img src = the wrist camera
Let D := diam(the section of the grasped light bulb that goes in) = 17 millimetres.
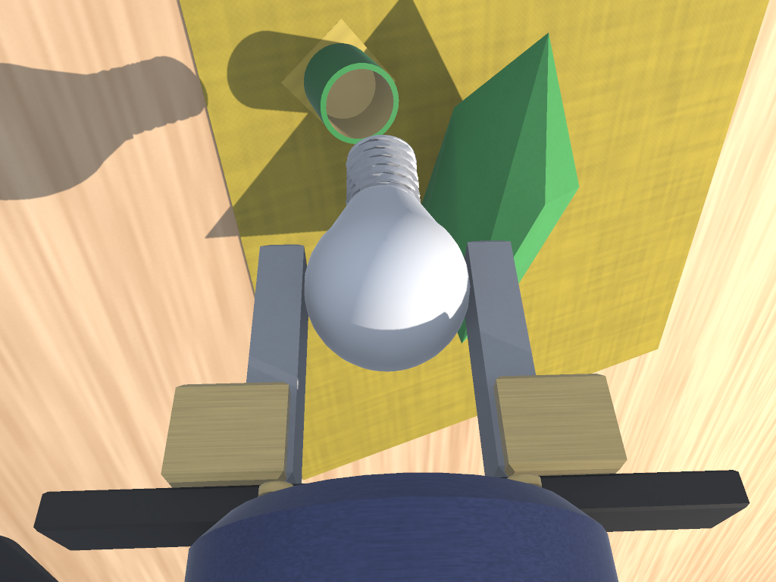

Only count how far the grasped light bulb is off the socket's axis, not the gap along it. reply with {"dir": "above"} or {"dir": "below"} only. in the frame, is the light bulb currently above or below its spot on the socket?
{"dir": "below"}
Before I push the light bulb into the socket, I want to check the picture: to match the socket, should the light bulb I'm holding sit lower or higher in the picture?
higher
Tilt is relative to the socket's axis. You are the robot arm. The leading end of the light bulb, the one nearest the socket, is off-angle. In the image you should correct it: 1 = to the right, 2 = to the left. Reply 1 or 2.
2
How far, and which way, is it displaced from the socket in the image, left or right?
0.8 mm left
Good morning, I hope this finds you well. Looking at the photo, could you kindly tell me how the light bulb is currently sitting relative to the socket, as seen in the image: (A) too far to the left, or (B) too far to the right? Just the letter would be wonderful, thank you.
A
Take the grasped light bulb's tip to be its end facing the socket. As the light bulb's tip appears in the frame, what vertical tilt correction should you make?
Tip tilted down
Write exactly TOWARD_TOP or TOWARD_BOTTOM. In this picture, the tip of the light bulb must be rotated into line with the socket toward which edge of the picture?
TOWARD_BOTTOM
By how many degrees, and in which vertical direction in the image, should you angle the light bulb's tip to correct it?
21° down
